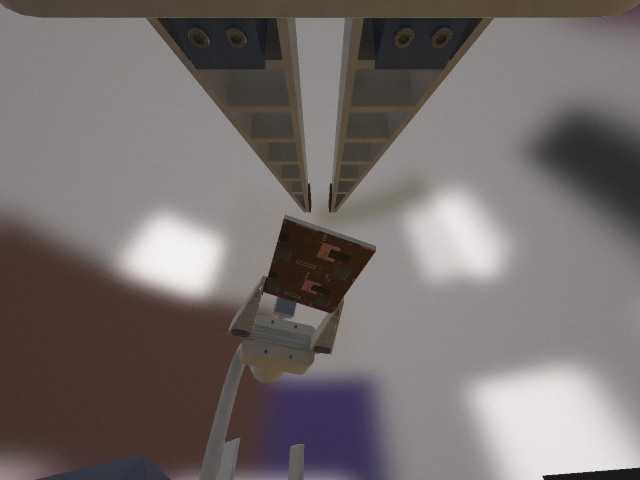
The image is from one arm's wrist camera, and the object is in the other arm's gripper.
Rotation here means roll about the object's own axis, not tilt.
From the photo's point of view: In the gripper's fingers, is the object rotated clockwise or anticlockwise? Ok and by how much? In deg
5° clockwise
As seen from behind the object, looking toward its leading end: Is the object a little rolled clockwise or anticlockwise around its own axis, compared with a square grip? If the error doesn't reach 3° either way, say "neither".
Anticlockwise
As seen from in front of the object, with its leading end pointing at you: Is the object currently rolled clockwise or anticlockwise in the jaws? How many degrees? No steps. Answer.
5° clockwise
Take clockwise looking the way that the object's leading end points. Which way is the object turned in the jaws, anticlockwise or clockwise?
Anticlockwise
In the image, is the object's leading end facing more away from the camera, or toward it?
Toward
